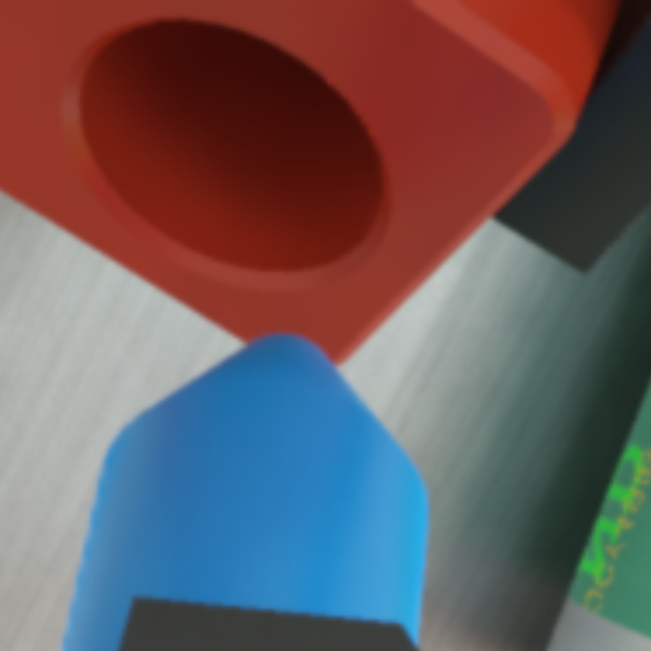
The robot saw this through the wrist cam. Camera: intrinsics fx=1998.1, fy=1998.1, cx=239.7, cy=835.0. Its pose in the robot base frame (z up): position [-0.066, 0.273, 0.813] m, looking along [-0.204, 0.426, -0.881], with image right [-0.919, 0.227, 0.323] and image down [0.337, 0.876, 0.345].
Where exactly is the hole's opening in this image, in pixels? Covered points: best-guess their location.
(224, 164)

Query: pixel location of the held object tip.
(284, 369)

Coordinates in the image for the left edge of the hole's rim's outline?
(77, 91)

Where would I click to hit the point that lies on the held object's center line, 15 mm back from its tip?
(259, 529)

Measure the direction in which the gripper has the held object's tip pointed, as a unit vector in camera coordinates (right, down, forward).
[0.12, -0.83, 0.55]

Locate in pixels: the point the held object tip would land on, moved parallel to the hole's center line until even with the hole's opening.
(330, 261)

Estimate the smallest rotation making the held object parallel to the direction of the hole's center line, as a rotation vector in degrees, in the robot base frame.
[-7, 13, -4]

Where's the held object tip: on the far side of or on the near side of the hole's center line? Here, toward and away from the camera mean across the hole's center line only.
far side

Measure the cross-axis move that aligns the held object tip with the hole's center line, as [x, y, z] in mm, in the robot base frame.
[6.1, -8.4, 0.0]

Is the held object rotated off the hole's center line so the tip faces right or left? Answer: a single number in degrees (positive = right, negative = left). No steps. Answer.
-10

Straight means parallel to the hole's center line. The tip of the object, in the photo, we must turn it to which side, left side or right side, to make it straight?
right

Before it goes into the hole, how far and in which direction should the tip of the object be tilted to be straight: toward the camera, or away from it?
12° toward the camera

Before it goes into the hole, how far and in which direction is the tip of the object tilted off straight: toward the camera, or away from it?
12° away from the camera

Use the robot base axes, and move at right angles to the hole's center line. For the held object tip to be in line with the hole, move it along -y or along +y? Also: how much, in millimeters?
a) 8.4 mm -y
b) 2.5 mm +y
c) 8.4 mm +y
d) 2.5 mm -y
a
